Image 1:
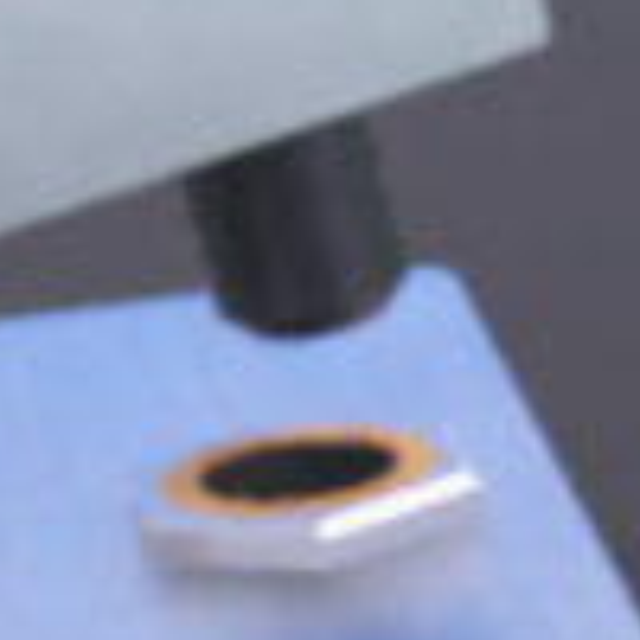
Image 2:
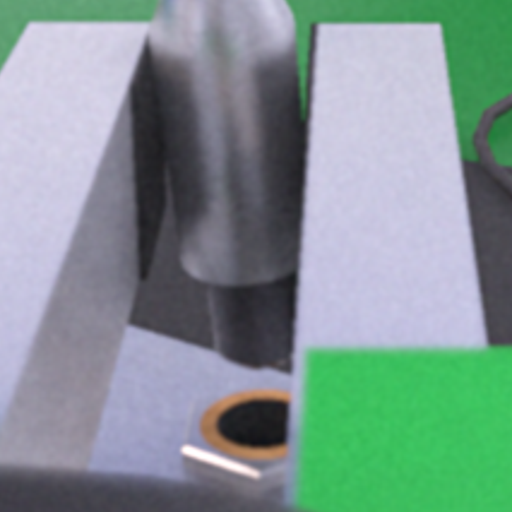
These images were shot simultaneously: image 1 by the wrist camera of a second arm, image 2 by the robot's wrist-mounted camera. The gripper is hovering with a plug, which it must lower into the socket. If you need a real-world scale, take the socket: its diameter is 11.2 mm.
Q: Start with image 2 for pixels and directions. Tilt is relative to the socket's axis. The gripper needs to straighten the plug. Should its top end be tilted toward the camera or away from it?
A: away
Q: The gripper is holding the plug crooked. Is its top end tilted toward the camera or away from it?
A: toward
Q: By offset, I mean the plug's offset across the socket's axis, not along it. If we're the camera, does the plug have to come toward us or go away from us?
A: toward us
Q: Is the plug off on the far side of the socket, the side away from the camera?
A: Yes
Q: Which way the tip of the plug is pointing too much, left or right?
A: It points too much to the right.
